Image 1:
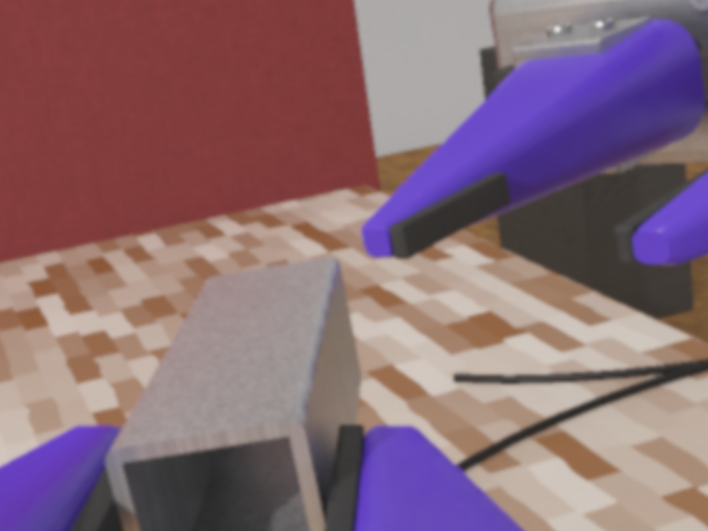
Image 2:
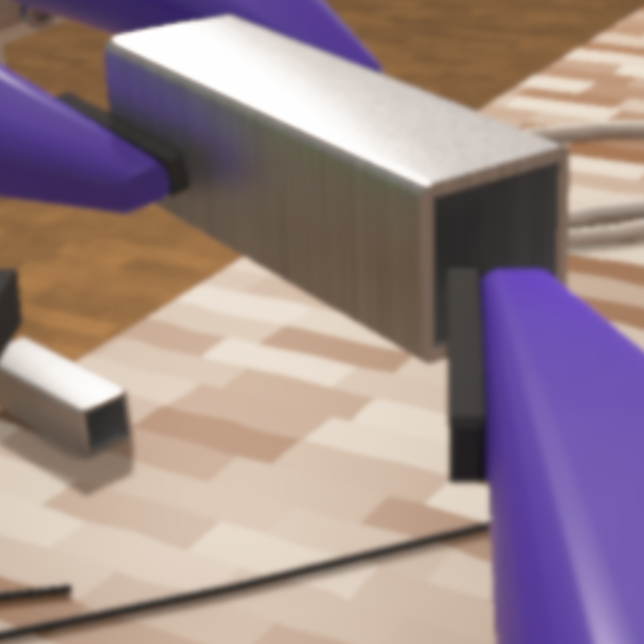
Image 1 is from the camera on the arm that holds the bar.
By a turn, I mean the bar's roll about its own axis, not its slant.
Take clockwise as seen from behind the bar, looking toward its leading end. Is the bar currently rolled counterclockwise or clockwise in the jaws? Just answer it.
Counterclockwise
